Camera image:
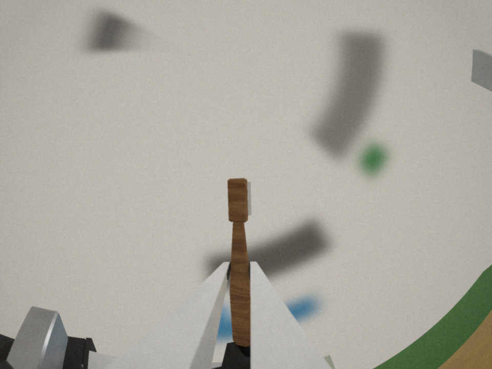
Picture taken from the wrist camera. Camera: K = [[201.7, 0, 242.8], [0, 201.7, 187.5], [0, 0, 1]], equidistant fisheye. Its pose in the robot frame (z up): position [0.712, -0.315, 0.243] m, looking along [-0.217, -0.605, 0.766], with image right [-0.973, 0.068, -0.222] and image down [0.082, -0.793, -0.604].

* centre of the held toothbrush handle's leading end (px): [242, 344]
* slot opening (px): [244, 349]
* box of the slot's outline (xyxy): [236, 342, 253, 356]
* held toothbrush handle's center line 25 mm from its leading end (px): [241, 320]
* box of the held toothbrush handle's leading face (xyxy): [236, 341, 248, 346]
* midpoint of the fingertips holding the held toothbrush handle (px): [240, 264]
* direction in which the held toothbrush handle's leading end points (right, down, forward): [0.03, 1.00, 0.00]
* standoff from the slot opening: 1.2 mm
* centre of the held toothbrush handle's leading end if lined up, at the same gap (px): [245, 348]
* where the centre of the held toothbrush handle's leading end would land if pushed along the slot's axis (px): [242, 345]

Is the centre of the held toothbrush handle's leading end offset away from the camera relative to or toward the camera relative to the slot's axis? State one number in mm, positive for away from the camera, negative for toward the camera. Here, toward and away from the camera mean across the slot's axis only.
3.8

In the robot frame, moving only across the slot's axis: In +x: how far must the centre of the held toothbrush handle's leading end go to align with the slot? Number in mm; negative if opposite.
-0.8

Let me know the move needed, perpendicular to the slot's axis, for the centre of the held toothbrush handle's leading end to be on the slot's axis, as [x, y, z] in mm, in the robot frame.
[-0.8, 2.3, -3.9]

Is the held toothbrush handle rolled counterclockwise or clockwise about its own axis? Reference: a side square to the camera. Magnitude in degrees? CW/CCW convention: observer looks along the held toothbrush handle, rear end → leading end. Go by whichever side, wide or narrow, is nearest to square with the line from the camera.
clockwise, 23°

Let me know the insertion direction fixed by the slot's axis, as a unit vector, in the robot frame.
[0.26, -0.81, -0.53]

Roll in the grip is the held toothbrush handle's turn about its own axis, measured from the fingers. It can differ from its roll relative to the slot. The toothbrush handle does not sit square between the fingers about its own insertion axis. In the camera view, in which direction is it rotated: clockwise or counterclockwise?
Clockwise

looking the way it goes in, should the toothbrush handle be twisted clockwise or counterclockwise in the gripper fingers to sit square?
counterclockwise

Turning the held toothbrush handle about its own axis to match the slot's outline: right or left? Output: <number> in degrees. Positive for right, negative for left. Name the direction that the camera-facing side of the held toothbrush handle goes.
-39

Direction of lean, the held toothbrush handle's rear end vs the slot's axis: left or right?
left

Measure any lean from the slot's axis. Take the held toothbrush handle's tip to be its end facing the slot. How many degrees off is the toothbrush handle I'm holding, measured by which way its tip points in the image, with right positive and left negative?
12°
